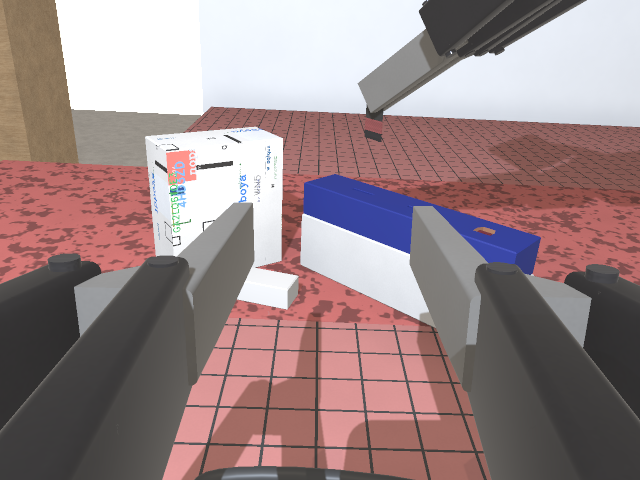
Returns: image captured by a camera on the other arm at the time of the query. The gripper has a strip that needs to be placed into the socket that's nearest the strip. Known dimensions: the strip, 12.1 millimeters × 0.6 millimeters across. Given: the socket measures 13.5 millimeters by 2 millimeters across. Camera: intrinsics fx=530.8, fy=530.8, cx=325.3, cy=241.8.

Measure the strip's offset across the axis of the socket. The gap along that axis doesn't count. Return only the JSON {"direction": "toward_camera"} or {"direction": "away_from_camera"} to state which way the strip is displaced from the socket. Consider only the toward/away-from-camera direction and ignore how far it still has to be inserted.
{"direction": "toward_camera"}

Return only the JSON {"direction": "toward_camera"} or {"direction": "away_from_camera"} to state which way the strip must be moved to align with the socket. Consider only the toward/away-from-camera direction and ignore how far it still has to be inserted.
{"direction": "away_from_camera"}

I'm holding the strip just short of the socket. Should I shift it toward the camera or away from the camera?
I should shift it away from the camera.

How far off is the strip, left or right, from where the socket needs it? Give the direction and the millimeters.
2.8 mm right
